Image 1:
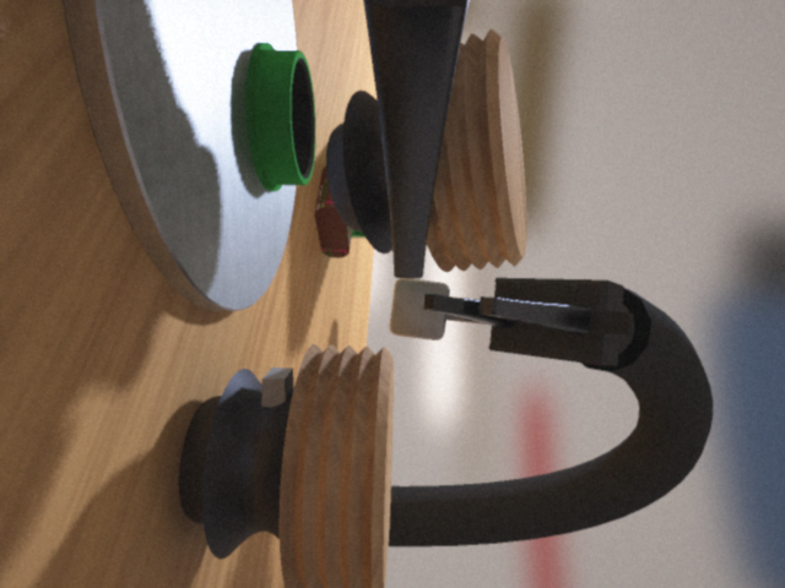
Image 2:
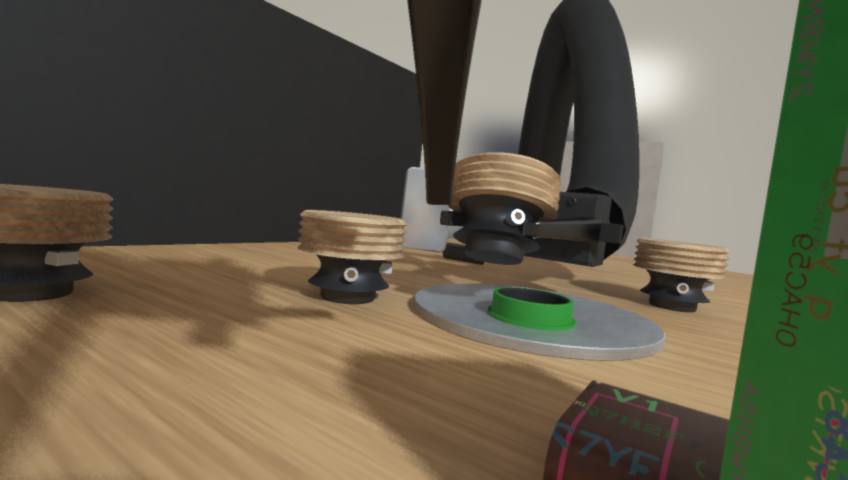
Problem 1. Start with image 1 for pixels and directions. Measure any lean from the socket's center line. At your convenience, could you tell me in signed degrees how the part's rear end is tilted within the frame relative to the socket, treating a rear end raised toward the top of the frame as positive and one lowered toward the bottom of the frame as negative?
+10°
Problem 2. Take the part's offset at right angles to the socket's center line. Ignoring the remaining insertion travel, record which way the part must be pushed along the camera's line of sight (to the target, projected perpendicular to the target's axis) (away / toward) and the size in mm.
Away, 15 mm
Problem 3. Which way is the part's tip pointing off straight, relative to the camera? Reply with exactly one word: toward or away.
away
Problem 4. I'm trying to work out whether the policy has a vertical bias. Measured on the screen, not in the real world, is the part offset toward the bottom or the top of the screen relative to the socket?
Bottom
